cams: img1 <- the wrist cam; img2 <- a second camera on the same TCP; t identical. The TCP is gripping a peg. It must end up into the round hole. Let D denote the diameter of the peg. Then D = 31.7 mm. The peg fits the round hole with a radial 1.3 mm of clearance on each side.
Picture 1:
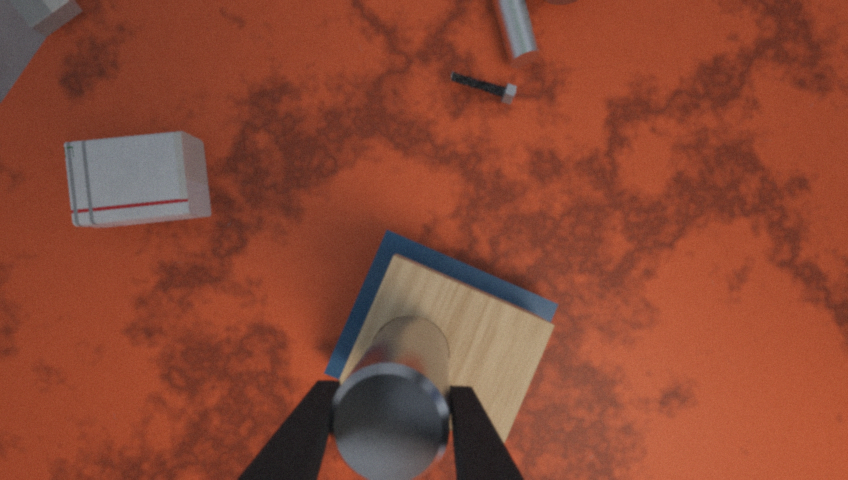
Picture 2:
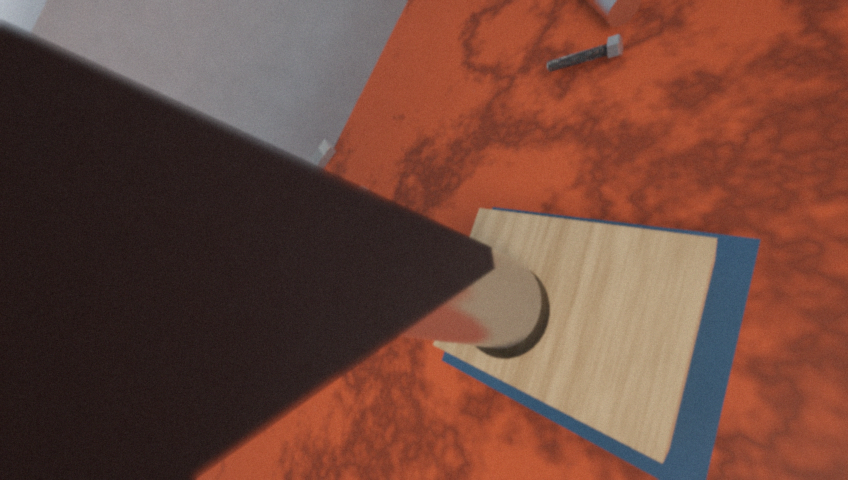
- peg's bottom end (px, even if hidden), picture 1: (411, 352)
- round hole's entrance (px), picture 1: (409, 355)
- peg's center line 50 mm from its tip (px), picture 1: (391, 413)
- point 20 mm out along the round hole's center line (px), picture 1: (409, 374)
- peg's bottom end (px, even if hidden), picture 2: (501, 302)
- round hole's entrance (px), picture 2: (501, 308)
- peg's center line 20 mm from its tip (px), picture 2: (467, 292)
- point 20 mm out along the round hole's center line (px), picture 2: (474, 298)
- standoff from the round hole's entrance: 1.6 mm
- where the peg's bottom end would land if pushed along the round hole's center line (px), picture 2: (503, 303)
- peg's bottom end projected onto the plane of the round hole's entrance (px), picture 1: (411, 351)
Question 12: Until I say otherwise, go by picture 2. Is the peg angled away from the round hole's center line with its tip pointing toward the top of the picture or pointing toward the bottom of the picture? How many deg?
up, 3°
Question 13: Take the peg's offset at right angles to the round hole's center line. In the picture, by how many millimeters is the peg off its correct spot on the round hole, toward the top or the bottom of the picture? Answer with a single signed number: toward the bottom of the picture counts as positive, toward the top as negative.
-2.0 mm
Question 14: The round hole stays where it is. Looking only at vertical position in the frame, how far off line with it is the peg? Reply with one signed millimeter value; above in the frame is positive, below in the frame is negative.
+2.0 mm
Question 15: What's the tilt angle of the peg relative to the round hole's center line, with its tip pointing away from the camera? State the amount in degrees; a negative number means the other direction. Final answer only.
-5
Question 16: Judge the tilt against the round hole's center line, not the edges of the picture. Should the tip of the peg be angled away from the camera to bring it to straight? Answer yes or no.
yes
